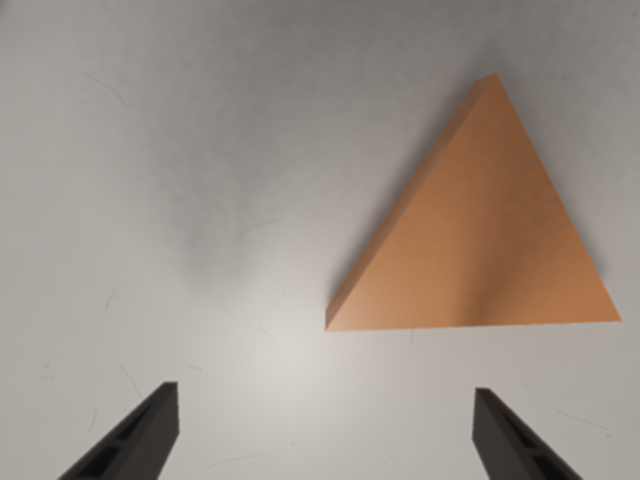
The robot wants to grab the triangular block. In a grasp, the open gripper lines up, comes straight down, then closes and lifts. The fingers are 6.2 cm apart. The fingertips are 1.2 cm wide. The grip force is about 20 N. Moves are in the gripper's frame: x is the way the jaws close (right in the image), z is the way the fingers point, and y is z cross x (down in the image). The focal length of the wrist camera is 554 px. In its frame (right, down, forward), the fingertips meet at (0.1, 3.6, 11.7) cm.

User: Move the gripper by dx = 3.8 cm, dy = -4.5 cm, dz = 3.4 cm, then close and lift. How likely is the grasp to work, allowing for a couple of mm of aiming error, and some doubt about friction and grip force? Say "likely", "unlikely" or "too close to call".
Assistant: too close to call
